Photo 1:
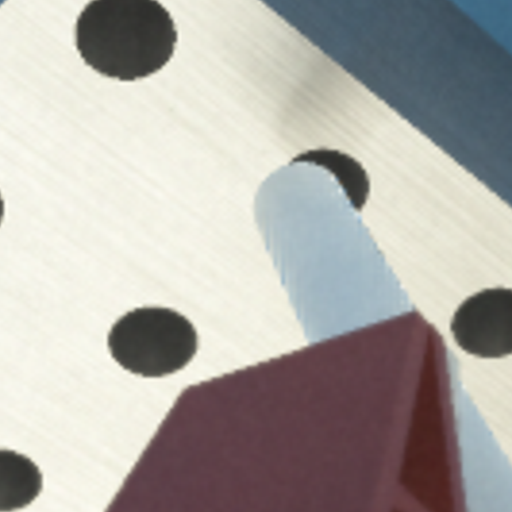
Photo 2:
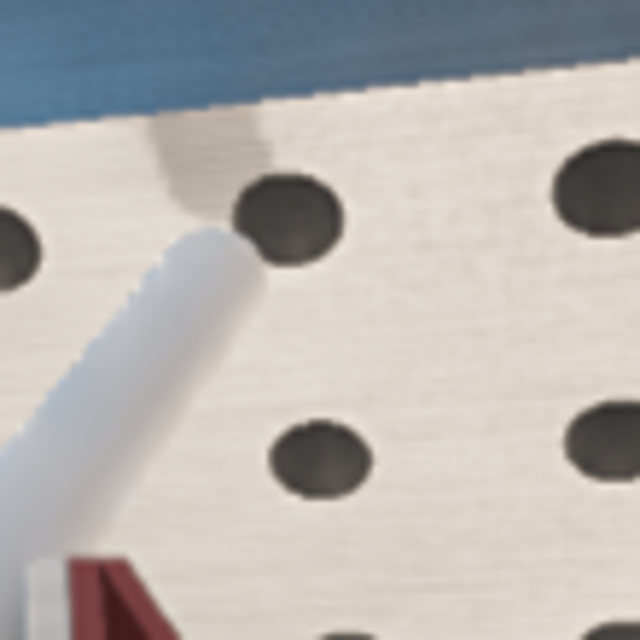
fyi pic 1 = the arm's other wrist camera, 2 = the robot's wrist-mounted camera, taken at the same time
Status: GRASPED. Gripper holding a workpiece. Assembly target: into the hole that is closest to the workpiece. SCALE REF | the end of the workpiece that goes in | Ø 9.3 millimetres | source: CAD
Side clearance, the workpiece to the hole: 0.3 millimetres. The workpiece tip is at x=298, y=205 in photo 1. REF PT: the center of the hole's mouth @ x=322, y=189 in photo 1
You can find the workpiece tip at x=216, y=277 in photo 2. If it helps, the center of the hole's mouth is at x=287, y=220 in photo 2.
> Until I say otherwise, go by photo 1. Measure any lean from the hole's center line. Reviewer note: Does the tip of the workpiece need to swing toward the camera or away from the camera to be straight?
The tip needs to swing 16° toward the camera.
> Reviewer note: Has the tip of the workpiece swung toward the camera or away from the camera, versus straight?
The tip has swung 16° away from the camera.
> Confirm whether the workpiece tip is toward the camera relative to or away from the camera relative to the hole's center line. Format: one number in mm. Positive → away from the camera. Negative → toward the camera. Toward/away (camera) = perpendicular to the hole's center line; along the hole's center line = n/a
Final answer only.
-4.8
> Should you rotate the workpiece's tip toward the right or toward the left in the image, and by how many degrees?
Toward the right, 7°
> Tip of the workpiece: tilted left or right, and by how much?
Left by 7°
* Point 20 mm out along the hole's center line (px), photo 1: x=336, y=304
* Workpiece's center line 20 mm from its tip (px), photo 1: x=331, y=269
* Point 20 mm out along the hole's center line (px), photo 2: x=274, y=357
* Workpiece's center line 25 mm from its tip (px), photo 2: x=135, y=385
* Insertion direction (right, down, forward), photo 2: [0.18, -0.66, 0.72]
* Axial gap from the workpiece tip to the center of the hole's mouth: 9.4 mm
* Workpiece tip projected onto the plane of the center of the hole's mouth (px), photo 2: x=224, y=215
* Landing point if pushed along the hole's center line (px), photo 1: x=292, y=153
